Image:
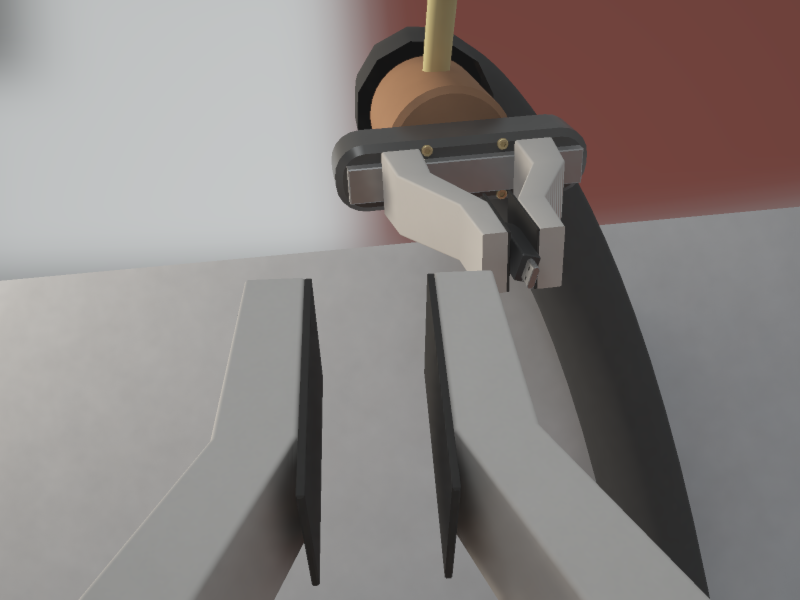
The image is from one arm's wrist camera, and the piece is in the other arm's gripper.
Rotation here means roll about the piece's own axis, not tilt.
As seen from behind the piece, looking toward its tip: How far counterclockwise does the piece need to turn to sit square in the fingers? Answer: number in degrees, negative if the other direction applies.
-17
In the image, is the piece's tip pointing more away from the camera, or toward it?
toward
